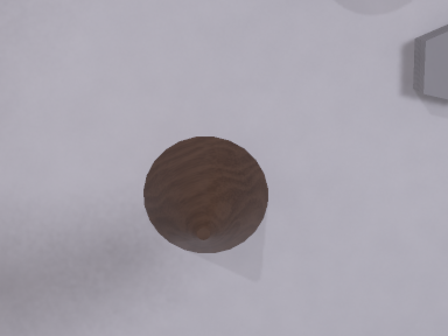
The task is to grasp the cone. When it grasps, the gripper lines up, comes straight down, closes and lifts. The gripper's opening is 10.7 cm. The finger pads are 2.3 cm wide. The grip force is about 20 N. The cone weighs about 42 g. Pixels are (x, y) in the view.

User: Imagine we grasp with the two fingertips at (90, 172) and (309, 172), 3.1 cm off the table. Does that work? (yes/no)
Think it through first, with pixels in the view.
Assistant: Way in: clear.
The fingers overlap it by 0.3 cm from their tips.
They only catch its edge, so the first finger pushes it aside.
Answer: no
